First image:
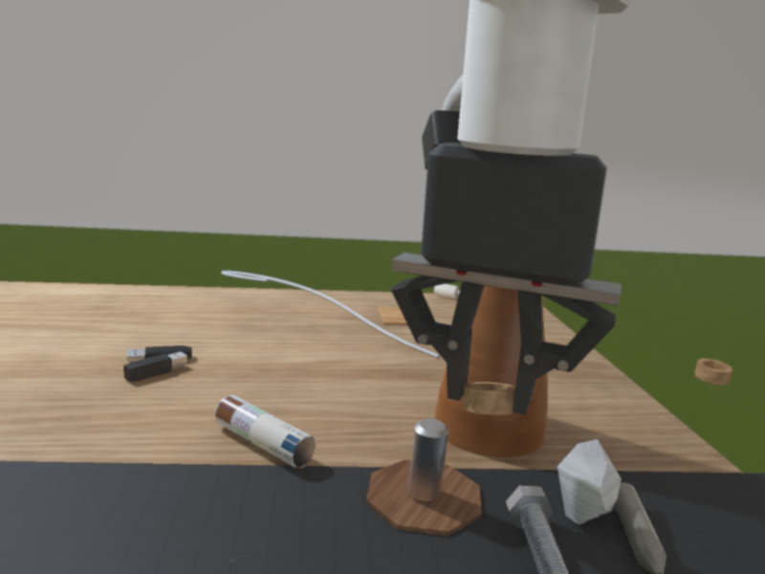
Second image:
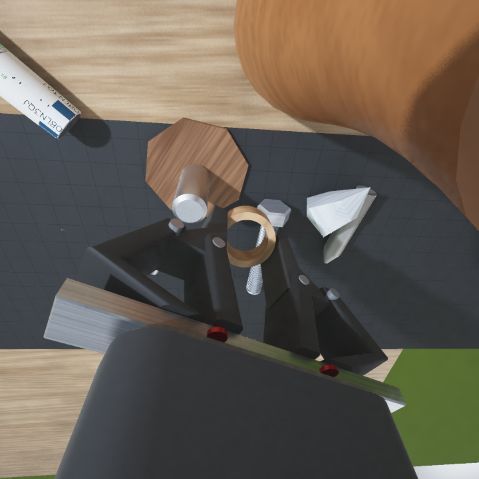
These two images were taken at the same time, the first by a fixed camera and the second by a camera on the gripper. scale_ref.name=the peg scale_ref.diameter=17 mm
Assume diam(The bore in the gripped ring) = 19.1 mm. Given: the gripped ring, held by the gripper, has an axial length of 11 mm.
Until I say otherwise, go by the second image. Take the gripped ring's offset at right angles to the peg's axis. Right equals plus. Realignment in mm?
-26.7 mm

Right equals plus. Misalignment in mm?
26.7 mm

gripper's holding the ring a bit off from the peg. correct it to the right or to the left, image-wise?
to the left

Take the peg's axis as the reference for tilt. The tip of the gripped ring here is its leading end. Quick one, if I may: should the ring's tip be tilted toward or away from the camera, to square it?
Toward

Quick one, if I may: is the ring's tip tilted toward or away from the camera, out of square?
Away

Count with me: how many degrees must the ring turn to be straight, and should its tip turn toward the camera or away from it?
16 degrees, toward the camera.

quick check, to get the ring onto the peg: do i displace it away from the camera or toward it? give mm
toward the camera, 3.3 mm
